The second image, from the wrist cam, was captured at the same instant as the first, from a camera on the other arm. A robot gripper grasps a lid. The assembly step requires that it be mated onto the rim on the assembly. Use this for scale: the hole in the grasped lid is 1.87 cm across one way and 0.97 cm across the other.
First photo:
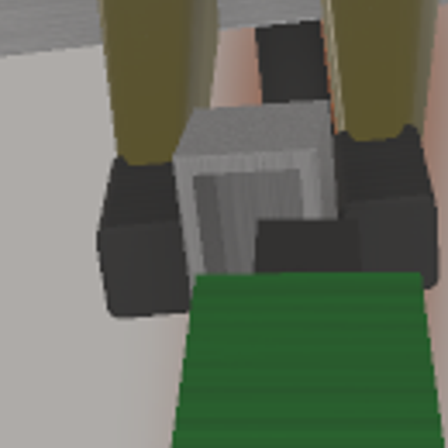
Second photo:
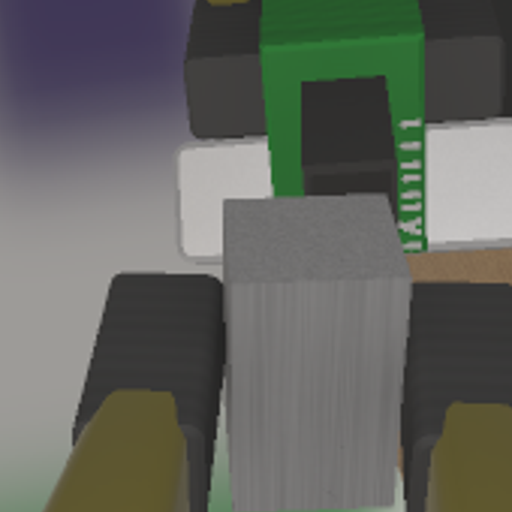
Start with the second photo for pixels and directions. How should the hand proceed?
Swing the lid's back end 5° left, pivoting on its leading end. Twist it 5° counterclockwise, as seen from its back end. Move the lid 5 mm right and 1 mm to the far side. Then push it straight on.
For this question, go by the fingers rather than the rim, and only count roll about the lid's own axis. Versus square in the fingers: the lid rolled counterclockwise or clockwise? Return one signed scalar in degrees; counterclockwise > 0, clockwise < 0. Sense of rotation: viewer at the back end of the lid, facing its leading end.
0
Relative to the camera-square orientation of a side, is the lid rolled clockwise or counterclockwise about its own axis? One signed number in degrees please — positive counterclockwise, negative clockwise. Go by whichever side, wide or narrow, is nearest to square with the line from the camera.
-9
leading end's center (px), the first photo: [256, 267]
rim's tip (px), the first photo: [307, 312]
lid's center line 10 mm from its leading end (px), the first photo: [268, 222]
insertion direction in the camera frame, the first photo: [-0.08, 0.56, -0.83]
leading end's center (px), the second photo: [300, 309]
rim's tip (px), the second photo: [353, 246]
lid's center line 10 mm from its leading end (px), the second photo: [313, 382]
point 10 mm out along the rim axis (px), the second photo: [357, 309]
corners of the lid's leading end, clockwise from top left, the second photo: [221, 197], [385, 191], [371, 409], [225, 414]
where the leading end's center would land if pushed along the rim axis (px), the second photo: [300, 238]
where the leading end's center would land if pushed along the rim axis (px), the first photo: [252, 325]
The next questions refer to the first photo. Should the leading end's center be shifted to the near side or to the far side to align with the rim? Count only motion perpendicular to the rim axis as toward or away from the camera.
near side
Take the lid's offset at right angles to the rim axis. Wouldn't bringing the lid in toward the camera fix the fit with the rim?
Yes
